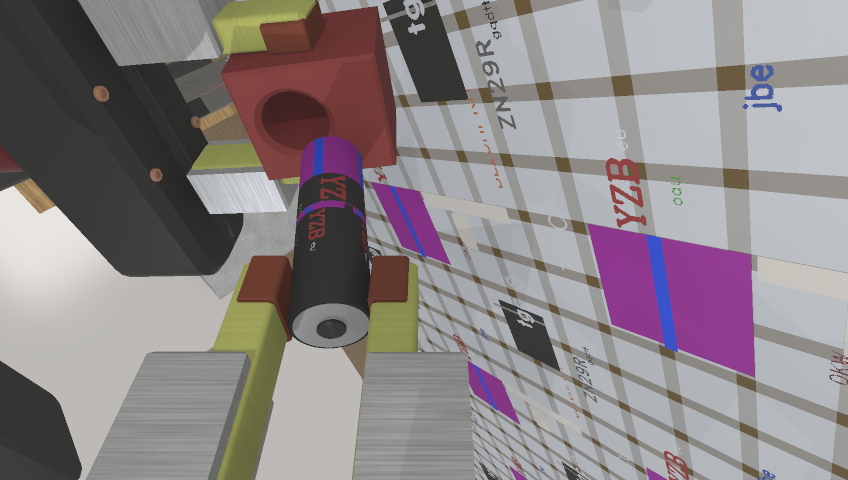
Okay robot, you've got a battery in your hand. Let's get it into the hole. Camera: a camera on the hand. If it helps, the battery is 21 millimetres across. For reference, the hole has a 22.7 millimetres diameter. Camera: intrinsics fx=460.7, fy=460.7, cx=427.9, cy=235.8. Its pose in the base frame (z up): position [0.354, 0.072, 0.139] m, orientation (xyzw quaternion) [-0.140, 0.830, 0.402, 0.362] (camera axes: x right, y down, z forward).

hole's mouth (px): [295, 125]
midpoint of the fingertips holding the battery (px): [335, 278]
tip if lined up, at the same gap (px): [294, 128]
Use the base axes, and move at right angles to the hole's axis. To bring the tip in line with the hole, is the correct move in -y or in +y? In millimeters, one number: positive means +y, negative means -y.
-14.2
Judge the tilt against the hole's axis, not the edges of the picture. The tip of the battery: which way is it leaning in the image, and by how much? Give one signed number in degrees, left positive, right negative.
5°
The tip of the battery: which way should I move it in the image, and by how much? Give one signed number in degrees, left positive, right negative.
-5°
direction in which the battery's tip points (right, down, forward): [-0.14, -0.71, 0.69]
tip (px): [331, 160]
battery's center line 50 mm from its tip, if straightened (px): [315, 267]
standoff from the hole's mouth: 2.1 mm
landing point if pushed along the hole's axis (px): [332, 157]
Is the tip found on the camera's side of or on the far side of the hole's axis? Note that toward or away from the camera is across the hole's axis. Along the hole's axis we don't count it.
far side
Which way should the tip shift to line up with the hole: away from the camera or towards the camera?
towards
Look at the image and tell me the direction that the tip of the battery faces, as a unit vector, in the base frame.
[0.81, 0.07, -0.58]
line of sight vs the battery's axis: 36°
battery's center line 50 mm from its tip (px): [331, 266]
